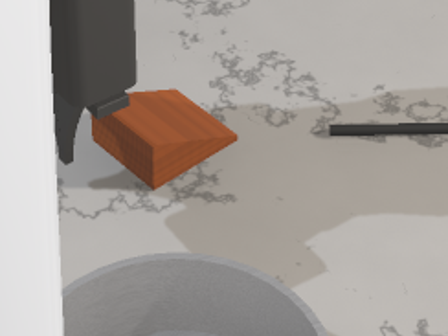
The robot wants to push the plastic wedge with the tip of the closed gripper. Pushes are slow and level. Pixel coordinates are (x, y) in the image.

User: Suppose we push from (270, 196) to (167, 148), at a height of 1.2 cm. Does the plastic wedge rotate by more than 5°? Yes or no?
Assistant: Yes
